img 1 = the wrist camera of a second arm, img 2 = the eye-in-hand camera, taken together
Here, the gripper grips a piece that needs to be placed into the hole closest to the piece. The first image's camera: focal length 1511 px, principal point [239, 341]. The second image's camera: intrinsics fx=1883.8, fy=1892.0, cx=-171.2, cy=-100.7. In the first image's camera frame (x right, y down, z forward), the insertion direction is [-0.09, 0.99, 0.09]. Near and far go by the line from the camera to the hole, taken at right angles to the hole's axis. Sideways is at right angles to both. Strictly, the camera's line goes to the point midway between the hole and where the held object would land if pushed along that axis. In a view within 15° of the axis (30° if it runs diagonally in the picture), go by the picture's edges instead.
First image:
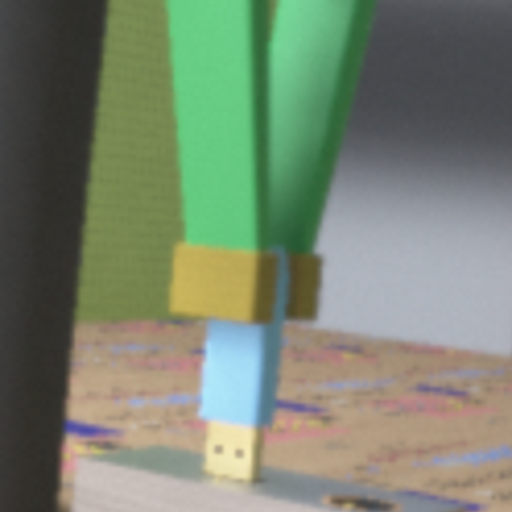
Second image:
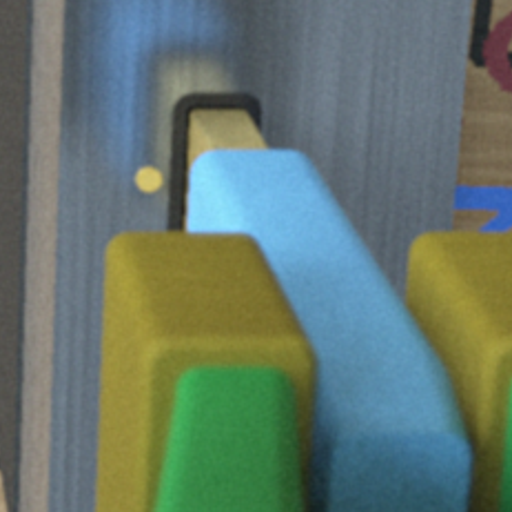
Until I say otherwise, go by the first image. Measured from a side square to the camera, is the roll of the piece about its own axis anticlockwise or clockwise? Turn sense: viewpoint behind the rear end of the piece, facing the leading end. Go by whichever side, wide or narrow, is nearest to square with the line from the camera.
clockwise

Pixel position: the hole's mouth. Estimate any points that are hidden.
[232, 476]

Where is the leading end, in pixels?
[232, 476]

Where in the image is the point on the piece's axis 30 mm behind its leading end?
[245, 338]

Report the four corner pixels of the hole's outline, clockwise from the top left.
[202, 473], [214, 470], [262, 480], [250, 483]

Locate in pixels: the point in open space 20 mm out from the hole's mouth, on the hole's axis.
[240, 385]

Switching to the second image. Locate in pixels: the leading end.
[214, 178]

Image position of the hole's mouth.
[213, 178]

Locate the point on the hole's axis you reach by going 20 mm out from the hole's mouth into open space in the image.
[269, 289]

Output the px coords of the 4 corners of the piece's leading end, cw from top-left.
[190, 108], [246, 108], [238, 247], [183, 247]

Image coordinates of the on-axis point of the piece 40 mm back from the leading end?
[346, 438]

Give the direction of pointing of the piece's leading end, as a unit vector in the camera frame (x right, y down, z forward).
[0.00, -0.25, 0.97]

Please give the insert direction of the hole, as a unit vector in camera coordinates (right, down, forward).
[0.00, -0.25, 0.97]

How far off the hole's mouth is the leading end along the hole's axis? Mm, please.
0 mm

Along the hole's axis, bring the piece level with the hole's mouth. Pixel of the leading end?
[214, 178]

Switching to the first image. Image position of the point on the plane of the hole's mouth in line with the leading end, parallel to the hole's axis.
[232, 476]
